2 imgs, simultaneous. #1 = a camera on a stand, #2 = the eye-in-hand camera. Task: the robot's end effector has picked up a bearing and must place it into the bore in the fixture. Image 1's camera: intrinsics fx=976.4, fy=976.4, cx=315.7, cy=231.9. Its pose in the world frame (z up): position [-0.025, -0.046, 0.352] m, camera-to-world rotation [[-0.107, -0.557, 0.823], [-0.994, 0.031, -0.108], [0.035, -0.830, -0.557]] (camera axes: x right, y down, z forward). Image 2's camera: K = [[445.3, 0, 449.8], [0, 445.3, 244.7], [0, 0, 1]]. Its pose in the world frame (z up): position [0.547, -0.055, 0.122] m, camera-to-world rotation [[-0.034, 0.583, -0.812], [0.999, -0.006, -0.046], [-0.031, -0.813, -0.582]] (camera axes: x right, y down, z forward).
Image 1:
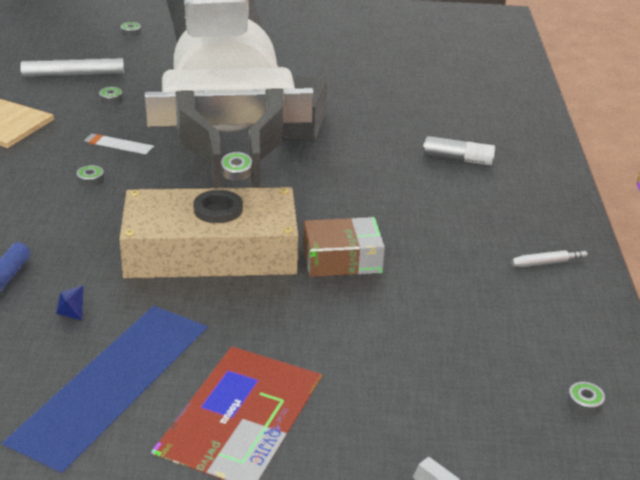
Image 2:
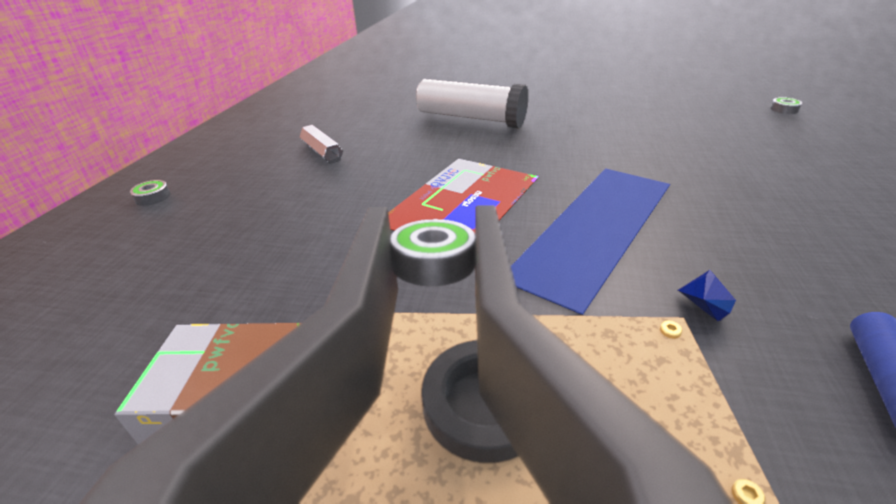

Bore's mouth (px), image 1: [217, 201]
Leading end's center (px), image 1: [236, 170]
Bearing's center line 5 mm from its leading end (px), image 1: [236, 164]
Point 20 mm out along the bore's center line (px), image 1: [217, 173]
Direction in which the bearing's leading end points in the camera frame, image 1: [-0.03, 0.73, 0.68]
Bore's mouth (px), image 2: [485, 386]
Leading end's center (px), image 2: [433, 264]
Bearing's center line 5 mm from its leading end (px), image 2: [433, 243]
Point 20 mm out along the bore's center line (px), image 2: [486, 326]
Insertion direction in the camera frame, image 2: [0.03, 0.81, 0.58]
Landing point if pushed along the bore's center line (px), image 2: [439, 350]
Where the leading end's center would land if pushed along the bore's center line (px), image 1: [237, 210]

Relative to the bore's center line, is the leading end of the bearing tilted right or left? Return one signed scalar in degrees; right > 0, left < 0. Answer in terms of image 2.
-1

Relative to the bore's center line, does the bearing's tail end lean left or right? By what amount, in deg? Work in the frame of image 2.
1° right

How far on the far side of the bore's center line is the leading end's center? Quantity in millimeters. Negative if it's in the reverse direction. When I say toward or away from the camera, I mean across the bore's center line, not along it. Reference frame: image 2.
11.2

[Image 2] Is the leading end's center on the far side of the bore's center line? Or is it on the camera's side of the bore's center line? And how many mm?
11.2 mm to the far side

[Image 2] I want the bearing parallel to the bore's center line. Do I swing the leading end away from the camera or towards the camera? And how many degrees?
9° away

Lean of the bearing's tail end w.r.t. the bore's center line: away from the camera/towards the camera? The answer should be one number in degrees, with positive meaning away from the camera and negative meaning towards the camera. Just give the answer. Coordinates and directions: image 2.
9

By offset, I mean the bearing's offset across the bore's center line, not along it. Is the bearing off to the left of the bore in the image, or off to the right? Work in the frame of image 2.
It's off to the left.

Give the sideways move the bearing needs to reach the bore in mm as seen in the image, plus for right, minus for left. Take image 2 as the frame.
+11.0 mm
